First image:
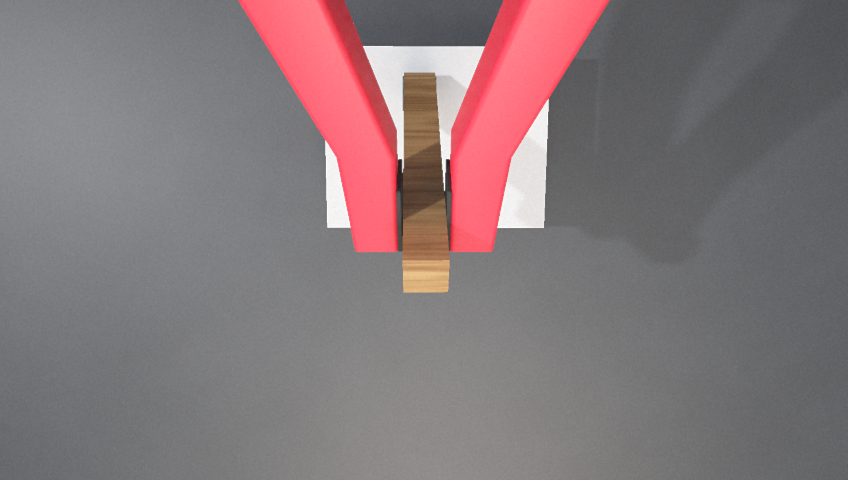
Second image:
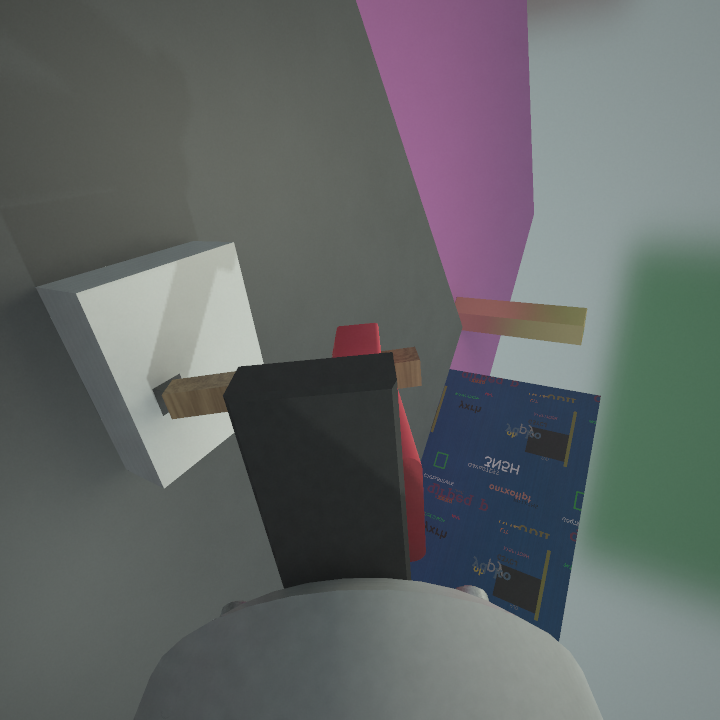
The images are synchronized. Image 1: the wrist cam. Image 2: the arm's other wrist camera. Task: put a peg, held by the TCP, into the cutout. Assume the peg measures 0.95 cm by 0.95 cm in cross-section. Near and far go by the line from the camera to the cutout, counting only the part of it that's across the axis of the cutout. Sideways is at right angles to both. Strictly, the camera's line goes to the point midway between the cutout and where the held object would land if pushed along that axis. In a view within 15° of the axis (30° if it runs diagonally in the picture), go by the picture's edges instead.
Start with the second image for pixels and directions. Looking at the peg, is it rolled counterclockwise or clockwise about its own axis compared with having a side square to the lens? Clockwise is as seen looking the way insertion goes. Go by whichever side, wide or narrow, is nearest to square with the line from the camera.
counterclockwise

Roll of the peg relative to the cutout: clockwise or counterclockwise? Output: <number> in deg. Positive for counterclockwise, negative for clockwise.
0

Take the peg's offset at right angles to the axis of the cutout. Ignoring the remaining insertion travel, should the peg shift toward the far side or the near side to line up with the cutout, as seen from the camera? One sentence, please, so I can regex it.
It should shift toward the far side.

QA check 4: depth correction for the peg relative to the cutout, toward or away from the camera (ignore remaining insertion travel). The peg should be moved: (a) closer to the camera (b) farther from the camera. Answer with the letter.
b

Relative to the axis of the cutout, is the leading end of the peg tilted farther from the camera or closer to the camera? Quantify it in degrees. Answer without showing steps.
closer, 23°

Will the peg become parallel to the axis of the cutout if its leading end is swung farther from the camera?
yes

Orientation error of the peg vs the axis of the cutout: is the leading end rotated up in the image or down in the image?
down

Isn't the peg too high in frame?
No

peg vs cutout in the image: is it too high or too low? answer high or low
low
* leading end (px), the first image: x=419, y=86
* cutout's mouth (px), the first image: x=419, y=93
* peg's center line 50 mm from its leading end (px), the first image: x=422, y=184
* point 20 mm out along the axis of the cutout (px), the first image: x=419, y=87
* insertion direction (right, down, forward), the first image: [0.00, -0.16, 0.99]
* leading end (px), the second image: x=172, y=399
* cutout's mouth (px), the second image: x=171, y=394
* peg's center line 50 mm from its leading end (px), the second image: x=322, y=378
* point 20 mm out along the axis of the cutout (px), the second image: x=212, y=407
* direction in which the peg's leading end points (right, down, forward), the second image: [-0.99, 0.13, 0.01]
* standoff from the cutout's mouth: 3 mm
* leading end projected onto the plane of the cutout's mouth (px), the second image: x=166, y=397
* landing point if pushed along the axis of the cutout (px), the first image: x=419, y=87

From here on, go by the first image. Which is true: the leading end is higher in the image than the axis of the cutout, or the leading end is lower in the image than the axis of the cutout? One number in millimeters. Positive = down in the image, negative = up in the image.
-2

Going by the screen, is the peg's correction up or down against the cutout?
The correction is down on the screen.
